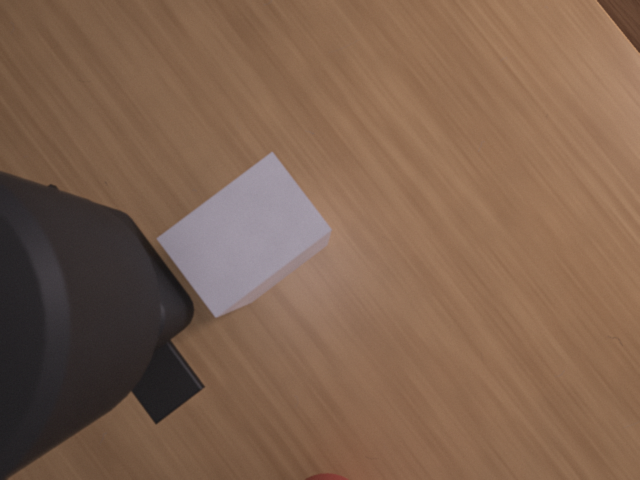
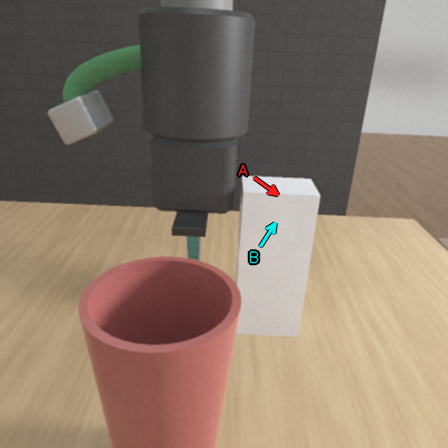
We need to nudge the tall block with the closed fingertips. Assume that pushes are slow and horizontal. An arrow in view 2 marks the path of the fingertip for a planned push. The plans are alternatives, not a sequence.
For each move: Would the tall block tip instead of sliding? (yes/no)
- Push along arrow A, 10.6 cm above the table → yes
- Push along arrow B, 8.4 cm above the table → yes
